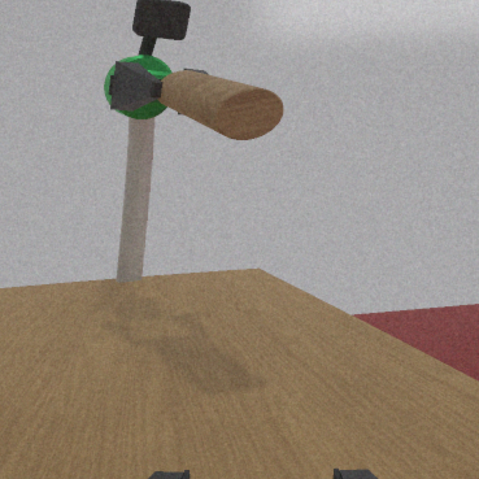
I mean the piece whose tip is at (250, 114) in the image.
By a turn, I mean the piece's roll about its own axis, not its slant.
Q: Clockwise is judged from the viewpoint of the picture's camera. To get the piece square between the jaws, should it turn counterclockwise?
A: no

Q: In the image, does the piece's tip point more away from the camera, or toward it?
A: toward

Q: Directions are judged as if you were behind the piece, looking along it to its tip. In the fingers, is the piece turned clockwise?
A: yes

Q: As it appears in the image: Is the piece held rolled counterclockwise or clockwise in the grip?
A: counterclockwise
